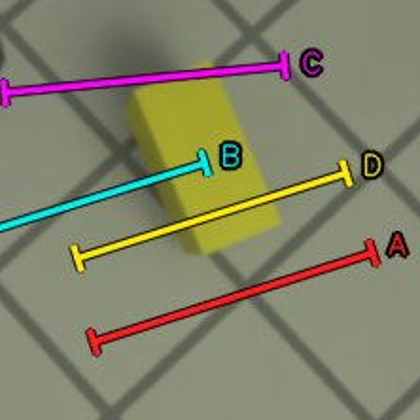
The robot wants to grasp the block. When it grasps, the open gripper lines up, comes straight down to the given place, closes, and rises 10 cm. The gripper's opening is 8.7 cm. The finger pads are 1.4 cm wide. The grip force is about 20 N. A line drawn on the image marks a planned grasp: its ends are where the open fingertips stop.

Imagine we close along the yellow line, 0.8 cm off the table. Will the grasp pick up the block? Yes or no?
Yes
